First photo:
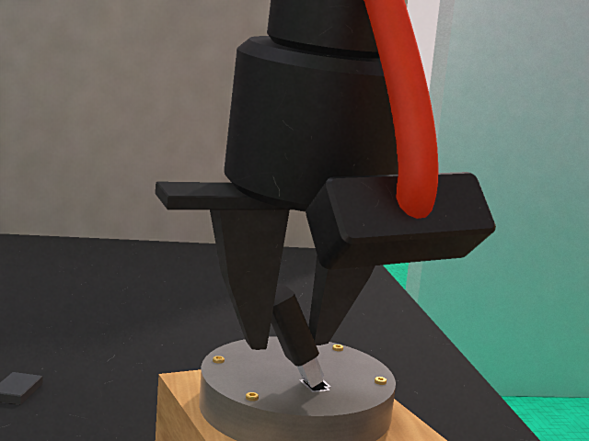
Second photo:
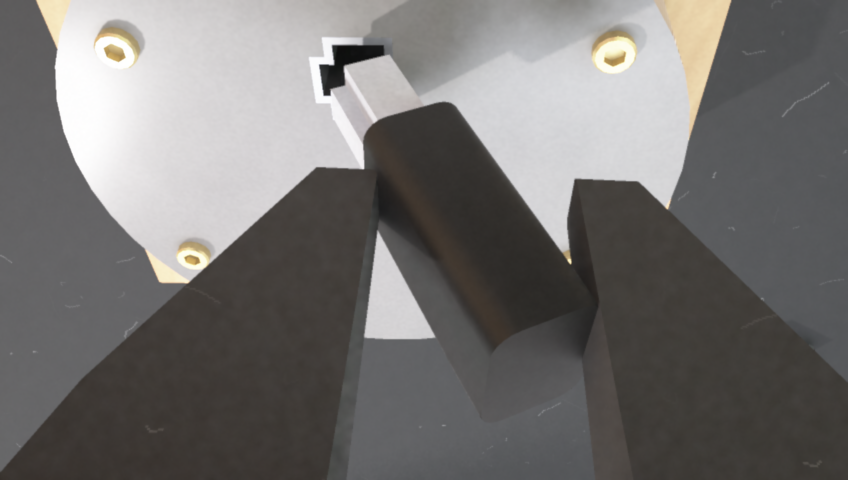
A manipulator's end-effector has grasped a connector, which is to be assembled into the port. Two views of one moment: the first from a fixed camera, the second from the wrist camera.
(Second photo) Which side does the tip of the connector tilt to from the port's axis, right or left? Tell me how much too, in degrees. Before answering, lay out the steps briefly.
Tip at [367, 92]
30 mm back along its center line: [459, 239]
If it were straight, that would be at [344, 252]
The difference has a component of 112.5 px right
At about 8.42 px/mm, that's 112.5 / 8.42 = 13.4 mm
Its rear end leans asin(13.4 / 30) = 27° that way, so its tip points left
Answer: left, 27 degrees

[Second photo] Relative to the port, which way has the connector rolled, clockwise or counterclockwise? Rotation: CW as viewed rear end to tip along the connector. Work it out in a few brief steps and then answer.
Across its tip, its midline runs from [338, 100] to [396, 85]
Matched to the port, that would run from [338, 101] to [396, 84]
So it's rolled about 2° clockwise
Answer: clockwise

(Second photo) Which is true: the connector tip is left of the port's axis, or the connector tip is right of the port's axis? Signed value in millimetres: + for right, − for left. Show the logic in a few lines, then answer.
Tip at [367, 92], port at [361, 80]
Gap along the axis ≈ 2.7 mm
Pushed straight in, it lands at [369, 81]
Its miss has a component of 8.3 px right
Scale that way ≈ 6.95 px/mm
Offset = 8.3 / 6.95 = 1.2 mm
Answer: +1.2
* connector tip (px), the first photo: [312, 380]
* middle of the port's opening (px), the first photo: [314, 385]
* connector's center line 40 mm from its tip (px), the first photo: [284, 311]
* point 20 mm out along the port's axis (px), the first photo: [318, 346]
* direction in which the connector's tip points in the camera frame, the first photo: [0.34, 0.87, 0.36]
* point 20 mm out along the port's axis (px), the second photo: [345, 176]
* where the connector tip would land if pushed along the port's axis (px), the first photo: [312, 385]
